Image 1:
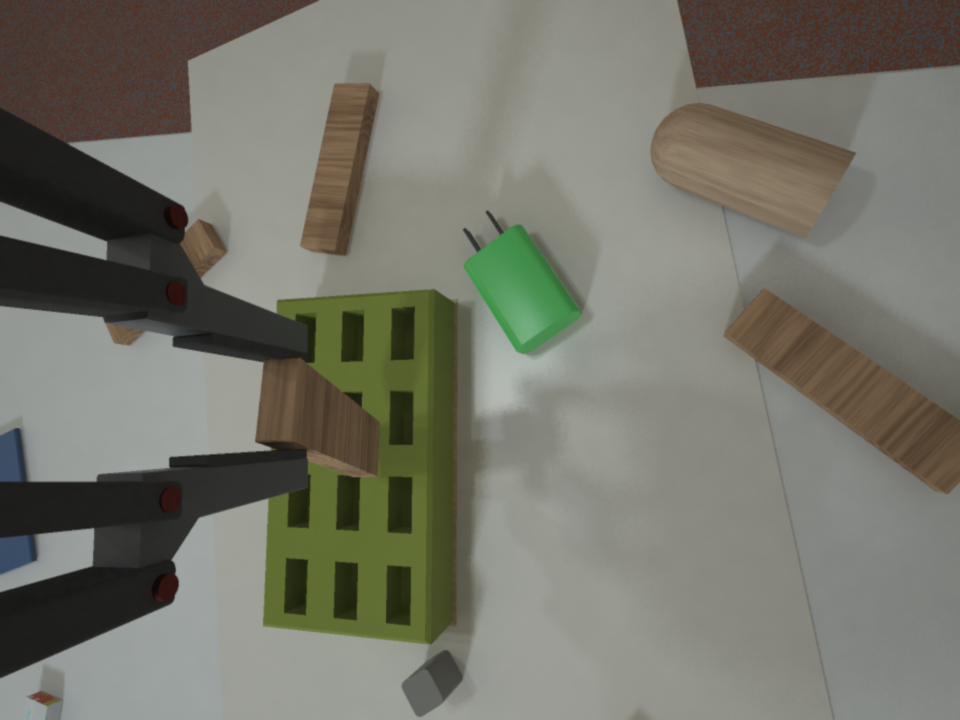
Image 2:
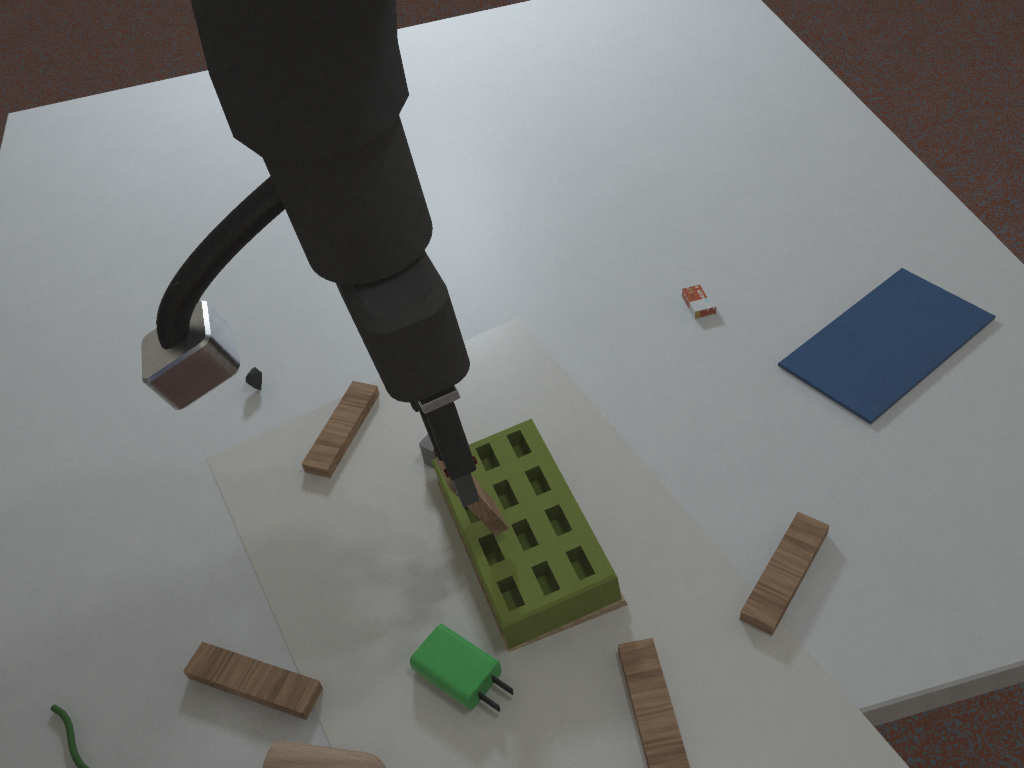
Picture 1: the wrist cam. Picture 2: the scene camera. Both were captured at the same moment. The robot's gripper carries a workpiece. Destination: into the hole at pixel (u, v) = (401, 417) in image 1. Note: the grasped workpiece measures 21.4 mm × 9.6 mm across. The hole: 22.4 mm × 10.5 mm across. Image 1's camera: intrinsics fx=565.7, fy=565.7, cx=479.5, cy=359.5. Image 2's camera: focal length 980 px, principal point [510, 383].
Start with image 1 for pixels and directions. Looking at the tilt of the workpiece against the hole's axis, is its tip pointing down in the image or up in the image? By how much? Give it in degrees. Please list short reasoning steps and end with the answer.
Tip at [367, 449]
50 mm back along its center line: [325, 425]
If it were straight, that would be at [293, 455]
The difference has a component of 29.0 px up in the image
At about 3.25 px/mm, that's 29.0 / 3.25 = 8.9 mm
Its rear end leans asin(8.9 / 50) = 10° that way, so its tip points down in the image
Final answer: Down, 10°
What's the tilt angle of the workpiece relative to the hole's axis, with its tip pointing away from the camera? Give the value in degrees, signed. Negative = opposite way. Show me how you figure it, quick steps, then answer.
Tip at [367, 449]
50 mm back along its center line: [325, 425]
If it were straight, that would be at [293, 455]
The difference has a component of 28.3 px toward the camera
At about 2.84 px/mm, that's 28.3 / 2.84 = 10.0 mm
Its rear end leans asin(10.0 / 50) = 12° that way, so its tip points away from the camera
Final answer: 12
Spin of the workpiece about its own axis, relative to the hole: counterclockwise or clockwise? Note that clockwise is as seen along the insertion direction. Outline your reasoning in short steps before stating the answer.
Across its tip, its midline runs from [365, 476] to [368, 422]
Matched to the hole, that would run from [364, 476] to [369, 422]
So it's rolled about 2° counterclockwise
Final answer: Counterclockwise
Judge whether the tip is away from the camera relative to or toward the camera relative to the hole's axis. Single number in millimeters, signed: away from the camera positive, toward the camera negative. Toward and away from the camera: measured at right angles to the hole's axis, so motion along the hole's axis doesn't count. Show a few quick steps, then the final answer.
Image 1: tip at [367, 449], hole at [401, 417]
Image 2: tip at [495, 518], hole at [491, 549]
Let g be the gap along the axis, d the offset away from image 1's camera, and s the offset downward in image 1
s ≈ 12.3 mm
In image 1 it looks 12.8 mm out along the axis: 0.4 g + 0.92 d - 0.06 s = 12.8
In image 2 it looks 17.0 mm out along the axis: 0.56 g + 0.07 d + 0.83 s = 17.0
Solving: g = 10.9 mm, d = 10.0 mm
Final answer: 10.0
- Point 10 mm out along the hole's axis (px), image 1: [391, 417]
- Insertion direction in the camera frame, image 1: [0.27, 0.11, 0.96]
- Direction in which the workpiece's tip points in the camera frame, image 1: [0.07, 0.30, 0.95]
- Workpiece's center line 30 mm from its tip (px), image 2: [480, 502]
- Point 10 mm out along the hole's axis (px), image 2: [488, 540]
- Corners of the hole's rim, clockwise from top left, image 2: [477, 538], [492, 532], [505, 559], [489, 566]
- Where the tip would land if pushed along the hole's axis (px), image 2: [498, 528]
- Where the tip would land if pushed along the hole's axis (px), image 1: [379, 448]
